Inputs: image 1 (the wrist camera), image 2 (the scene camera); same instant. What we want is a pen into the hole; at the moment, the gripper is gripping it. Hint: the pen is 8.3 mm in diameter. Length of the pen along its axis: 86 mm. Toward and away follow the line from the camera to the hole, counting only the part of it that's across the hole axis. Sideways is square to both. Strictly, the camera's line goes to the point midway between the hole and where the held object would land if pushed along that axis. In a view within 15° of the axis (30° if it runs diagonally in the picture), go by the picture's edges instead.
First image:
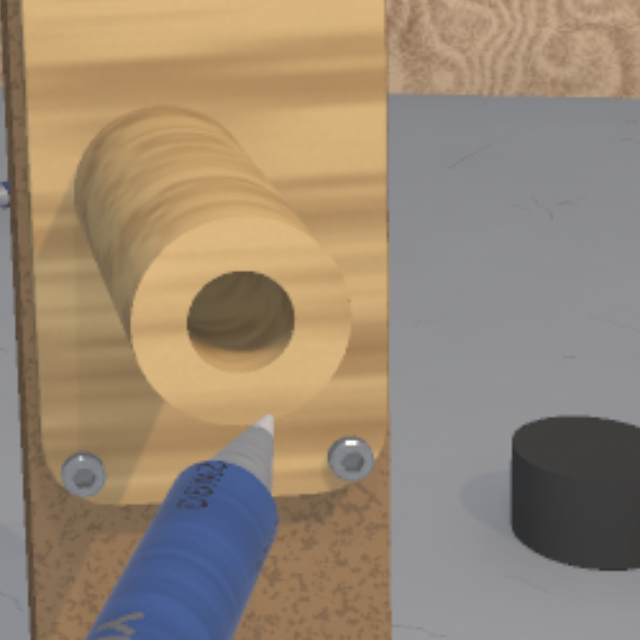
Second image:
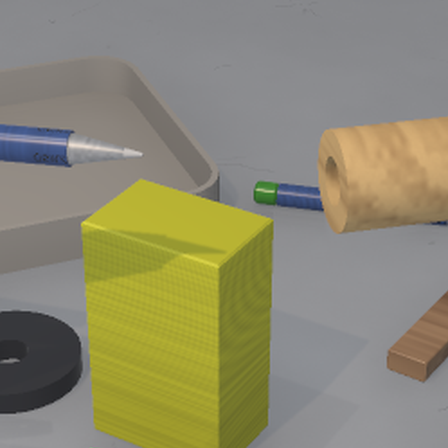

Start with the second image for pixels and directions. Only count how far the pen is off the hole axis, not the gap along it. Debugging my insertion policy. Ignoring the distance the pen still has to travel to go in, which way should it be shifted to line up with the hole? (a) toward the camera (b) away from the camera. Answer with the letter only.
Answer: a
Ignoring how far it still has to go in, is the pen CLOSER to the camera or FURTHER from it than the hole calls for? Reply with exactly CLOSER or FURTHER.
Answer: FURTHER
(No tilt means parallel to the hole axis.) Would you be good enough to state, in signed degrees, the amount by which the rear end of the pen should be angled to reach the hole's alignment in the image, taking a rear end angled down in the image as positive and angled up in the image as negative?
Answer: +11°
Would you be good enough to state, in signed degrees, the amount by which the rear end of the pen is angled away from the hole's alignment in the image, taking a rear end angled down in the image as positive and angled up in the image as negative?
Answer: -11°
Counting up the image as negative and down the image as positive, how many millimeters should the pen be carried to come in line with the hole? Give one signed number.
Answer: +11 mm
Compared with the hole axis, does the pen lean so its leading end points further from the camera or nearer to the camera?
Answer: Nearer
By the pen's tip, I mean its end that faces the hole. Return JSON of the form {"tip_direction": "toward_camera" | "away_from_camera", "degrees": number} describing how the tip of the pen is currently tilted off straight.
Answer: {"tip_direction": "toward_camera", "degrees": 23}
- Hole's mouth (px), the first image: (241,322)
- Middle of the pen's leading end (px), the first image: (269,418)
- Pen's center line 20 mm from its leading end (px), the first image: (212,533)
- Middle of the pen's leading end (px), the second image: (142,154)
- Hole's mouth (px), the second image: (332,181)
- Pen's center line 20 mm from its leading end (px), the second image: (56,147)
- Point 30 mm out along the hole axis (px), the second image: (204,196)
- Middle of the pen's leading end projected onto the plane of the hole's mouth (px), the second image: (325,135)
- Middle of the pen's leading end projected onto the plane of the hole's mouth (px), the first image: (175,251)
